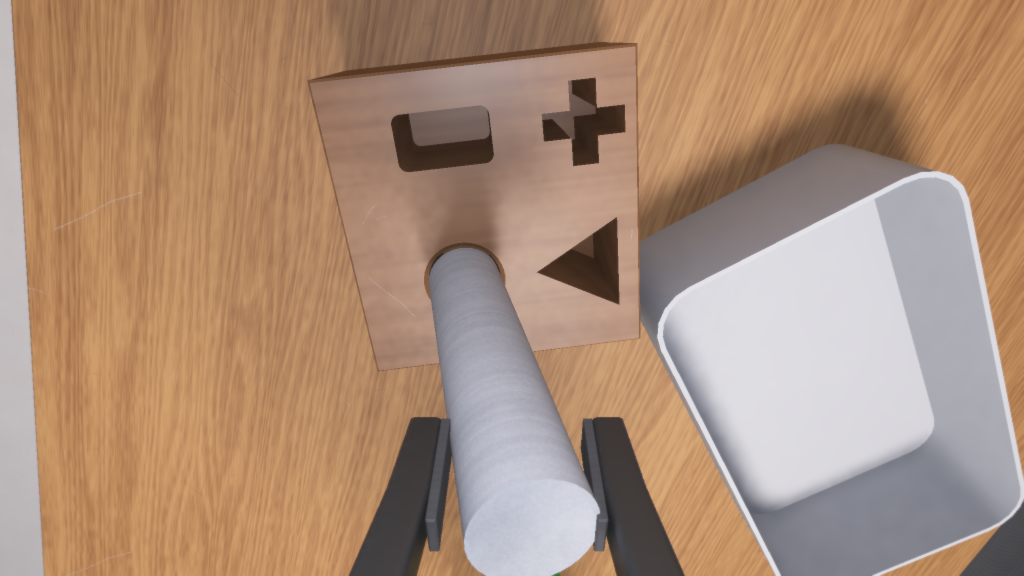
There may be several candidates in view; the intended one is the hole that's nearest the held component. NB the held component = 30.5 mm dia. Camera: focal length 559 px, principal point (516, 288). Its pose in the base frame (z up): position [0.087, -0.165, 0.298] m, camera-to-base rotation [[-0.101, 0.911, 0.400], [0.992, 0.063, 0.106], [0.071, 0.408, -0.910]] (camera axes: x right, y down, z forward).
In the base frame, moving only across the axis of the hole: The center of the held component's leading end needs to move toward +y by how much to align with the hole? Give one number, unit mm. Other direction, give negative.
0.3
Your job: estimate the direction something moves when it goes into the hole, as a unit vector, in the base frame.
[0.00, 0.00, -1.00]
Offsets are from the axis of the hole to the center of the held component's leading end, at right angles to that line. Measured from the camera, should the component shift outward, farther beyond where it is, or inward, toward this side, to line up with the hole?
Outward
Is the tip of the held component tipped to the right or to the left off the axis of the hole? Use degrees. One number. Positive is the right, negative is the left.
-7.3
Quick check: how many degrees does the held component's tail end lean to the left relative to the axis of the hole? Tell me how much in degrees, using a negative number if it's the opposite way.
-7.3
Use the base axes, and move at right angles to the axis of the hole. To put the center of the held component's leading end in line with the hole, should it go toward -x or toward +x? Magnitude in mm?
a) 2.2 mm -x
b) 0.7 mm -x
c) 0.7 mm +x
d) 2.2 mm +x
d
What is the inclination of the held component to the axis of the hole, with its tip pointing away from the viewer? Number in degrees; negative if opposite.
-0.9
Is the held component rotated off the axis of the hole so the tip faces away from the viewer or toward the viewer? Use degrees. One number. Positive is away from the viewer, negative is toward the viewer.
-0.9
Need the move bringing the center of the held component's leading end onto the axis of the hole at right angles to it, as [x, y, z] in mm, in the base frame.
[2.2, 0.3, 0.0]
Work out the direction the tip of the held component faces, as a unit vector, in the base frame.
[-0.01, -0.13, -0.99]
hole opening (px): (465, 281)
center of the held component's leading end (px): (464, 281)
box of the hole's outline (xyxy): [428, 247, 501, 313]
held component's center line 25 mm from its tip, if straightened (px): (463, 306)
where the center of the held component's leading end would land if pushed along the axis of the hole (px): (464, 276)
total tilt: 7.3 deg
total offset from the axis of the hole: 2.2 mm
